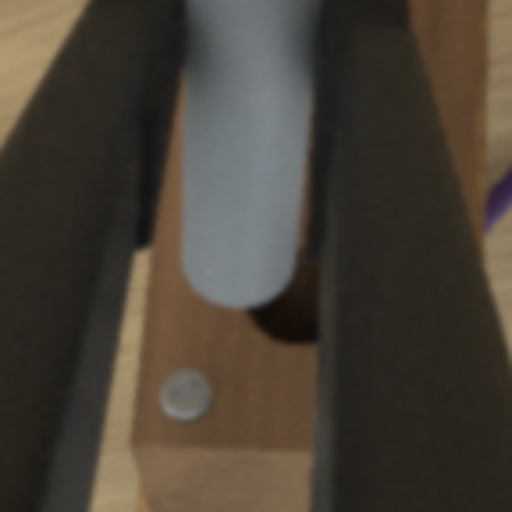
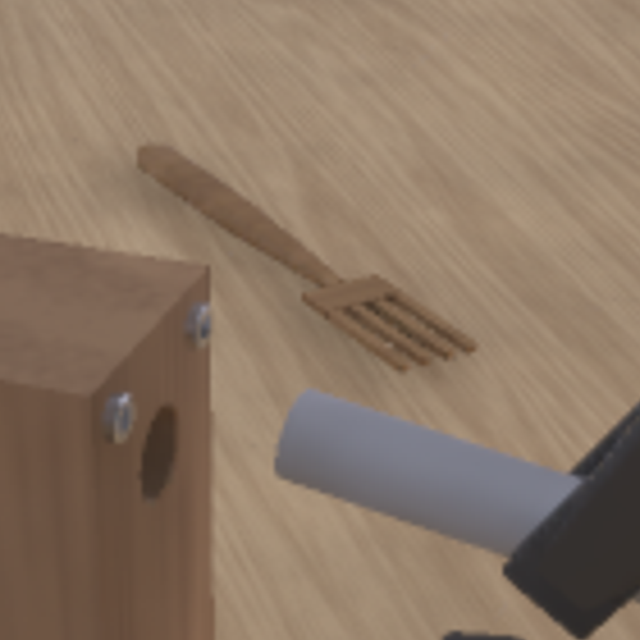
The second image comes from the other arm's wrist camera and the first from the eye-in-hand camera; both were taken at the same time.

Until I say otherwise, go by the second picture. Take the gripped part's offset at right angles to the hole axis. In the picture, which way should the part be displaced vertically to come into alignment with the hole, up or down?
Down

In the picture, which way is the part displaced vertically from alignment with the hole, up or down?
Up

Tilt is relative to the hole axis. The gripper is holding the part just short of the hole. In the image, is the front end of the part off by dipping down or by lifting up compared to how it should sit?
up

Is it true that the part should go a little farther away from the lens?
No

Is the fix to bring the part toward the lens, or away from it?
Toward the lens, 3 mm.

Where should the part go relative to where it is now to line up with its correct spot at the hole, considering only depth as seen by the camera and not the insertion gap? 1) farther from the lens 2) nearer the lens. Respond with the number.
2
